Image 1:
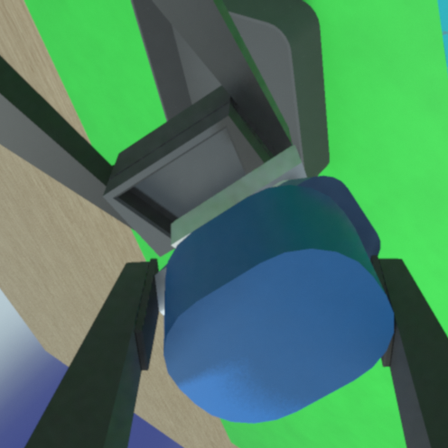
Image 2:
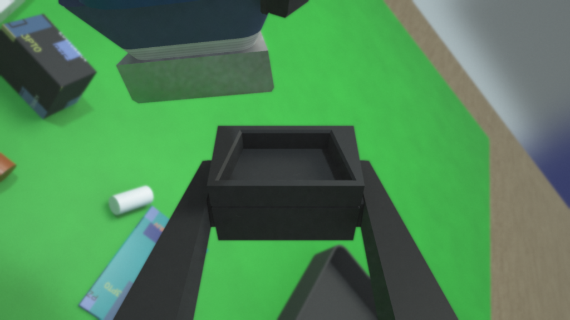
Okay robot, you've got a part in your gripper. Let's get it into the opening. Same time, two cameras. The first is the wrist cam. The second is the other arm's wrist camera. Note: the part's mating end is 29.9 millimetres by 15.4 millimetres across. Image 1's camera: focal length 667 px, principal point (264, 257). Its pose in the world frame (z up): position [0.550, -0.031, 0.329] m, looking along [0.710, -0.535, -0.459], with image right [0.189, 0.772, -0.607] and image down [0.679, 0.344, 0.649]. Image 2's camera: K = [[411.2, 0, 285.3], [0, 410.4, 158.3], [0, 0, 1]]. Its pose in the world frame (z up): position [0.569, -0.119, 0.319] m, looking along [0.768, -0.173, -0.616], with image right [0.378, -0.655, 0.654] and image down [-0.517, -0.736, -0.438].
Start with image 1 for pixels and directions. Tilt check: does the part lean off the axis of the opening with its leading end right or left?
Left

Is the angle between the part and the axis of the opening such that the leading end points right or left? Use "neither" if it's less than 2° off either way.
Left

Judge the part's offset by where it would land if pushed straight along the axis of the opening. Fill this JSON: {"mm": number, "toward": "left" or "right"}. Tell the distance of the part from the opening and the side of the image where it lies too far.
{"mm": 13.7, "toward": "right"}

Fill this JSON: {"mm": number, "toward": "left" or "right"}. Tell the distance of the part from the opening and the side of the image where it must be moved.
{"mm": 13.7, "toward": "left"}

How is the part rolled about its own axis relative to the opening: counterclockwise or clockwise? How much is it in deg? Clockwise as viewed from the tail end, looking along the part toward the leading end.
Clockwise, 1°

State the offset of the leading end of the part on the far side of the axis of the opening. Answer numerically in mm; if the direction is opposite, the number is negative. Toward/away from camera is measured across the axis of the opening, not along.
-9.9

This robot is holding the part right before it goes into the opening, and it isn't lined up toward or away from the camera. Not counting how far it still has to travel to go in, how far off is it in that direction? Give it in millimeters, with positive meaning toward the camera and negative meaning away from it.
+9.9 mm

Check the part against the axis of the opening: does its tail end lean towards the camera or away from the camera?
Towards

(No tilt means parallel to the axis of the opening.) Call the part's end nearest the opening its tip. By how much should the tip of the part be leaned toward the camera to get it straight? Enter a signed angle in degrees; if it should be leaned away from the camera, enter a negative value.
4°
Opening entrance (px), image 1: (191, 191)
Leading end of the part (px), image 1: (252, 209)
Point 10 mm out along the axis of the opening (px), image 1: (188, 213)
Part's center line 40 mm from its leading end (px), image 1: (277, 329)
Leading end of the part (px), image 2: (209, 78)
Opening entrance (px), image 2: (285, 153)
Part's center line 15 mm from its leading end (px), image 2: (190, 13)
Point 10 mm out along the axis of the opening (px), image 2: (285, 123)
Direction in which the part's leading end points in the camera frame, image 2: [0.12, 0.71, 0.70]
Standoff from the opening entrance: 22.0 mm
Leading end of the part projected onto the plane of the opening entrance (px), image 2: (220, 149)
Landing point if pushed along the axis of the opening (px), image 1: (252, 160)
